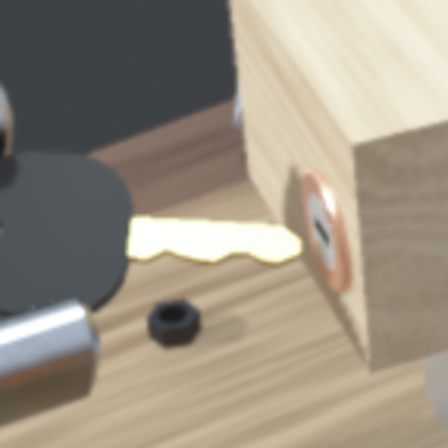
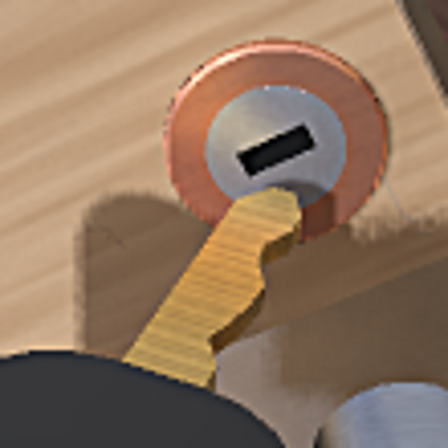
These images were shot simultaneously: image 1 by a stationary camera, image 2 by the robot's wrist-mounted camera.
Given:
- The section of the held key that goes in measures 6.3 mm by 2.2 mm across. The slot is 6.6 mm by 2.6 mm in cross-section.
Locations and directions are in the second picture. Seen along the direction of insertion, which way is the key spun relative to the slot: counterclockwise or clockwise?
It's spun clockwise.
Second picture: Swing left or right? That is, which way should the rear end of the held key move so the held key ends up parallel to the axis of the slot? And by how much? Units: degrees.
Right, 23 degrees
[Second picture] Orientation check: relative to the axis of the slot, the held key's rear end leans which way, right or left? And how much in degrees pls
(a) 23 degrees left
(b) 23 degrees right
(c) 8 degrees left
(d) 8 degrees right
a
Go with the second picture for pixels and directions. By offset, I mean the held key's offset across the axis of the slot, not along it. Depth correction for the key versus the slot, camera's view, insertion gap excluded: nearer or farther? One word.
nearer
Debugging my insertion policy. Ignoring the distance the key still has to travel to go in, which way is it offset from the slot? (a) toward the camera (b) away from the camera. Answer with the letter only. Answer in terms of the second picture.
b
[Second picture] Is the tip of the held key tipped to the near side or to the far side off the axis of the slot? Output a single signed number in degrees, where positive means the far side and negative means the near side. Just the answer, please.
-1
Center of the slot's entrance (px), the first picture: (322, 231)
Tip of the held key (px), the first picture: (299, 249)
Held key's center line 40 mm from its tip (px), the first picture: (43, 235)
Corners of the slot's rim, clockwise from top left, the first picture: (314, 214), (328, 235), (329, 249), (315, 227)
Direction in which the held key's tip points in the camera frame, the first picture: [1.00, 0.06, 0.02]
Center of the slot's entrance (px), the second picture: (276, 150)
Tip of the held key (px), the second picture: (283, 201)
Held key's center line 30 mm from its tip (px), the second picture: (137, 422)
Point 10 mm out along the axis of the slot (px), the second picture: (283, 206)
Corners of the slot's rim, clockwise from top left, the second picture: (235, 154), (304, 122), (317, 146), (249, 177)
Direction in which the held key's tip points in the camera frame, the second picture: [0.49, -0.62, 0.61]
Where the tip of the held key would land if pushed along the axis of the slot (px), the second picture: (280, 181)
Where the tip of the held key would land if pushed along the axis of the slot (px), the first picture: (321, 243)
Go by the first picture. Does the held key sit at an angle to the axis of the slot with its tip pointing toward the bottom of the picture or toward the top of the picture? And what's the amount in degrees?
Down, 18 degrees
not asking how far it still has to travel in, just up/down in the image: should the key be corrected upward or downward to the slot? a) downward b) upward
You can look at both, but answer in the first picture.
b
